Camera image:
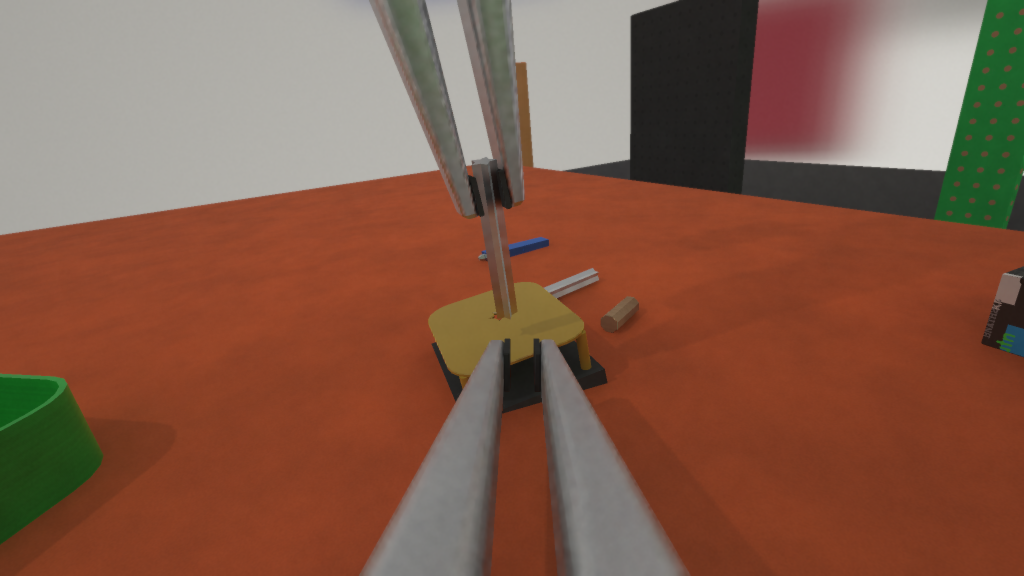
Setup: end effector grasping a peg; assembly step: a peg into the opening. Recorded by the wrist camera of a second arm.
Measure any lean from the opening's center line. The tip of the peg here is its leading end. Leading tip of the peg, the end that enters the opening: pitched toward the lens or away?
Away
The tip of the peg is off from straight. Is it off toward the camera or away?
away
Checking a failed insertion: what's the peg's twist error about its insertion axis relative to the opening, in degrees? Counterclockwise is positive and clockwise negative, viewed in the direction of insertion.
19.6°
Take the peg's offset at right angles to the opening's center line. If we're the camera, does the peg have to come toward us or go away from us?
away from us
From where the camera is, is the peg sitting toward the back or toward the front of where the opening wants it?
front
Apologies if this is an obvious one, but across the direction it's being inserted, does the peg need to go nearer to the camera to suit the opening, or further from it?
further
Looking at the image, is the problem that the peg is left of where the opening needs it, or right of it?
It's right of it.
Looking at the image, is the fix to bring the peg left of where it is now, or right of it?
The fix is to bring it left.
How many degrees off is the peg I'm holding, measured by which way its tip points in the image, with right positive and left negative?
-3.5°
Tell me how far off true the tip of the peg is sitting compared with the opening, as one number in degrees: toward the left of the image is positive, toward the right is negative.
3.5°
